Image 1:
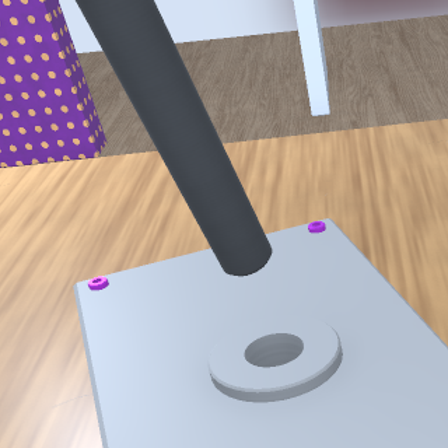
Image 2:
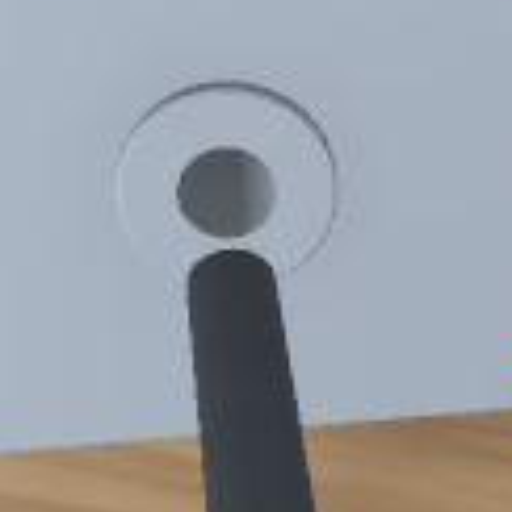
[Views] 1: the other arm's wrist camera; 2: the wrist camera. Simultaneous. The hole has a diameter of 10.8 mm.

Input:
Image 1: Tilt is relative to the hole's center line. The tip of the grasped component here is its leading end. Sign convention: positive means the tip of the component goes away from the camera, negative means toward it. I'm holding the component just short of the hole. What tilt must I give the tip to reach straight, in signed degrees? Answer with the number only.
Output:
-5

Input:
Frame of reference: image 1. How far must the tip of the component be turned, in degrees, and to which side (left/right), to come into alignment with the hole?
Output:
12 degrees, left

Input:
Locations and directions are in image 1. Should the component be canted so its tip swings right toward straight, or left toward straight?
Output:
Left
